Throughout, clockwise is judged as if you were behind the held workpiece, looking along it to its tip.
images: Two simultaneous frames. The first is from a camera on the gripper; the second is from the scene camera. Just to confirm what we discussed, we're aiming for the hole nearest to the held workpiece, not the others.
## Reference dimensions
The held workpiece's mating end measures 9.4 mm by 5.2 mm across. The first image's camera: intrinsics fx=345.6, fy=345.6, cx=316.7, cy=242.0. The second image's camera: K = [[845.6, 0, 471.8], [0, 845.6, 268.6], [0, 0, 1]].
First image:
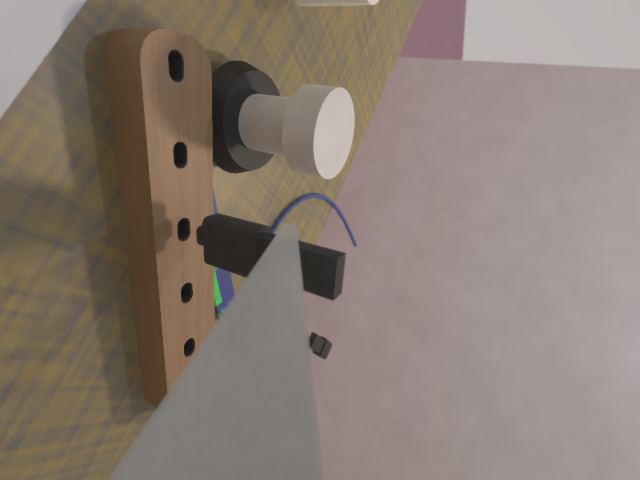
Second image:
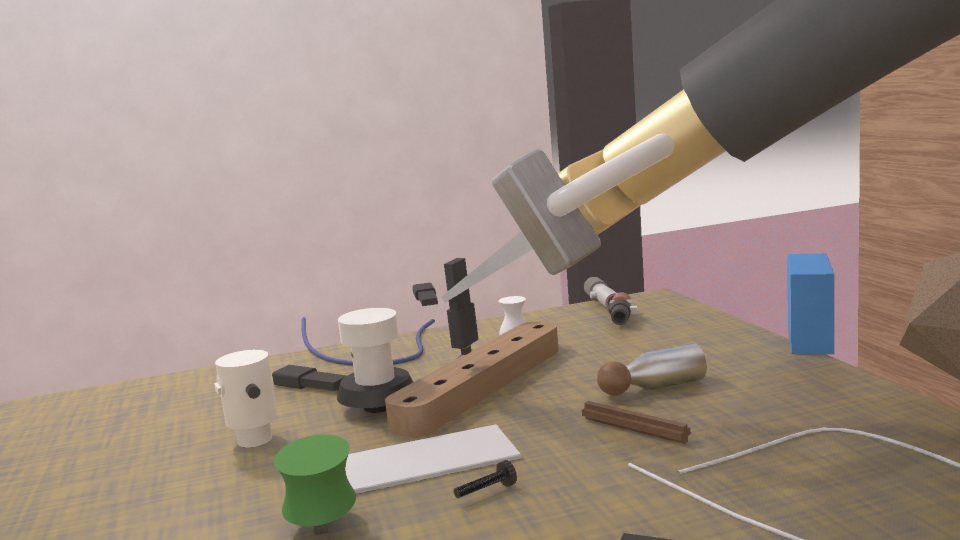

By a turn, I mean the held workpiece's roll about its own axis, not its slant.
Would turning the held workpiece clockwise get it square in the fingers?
no
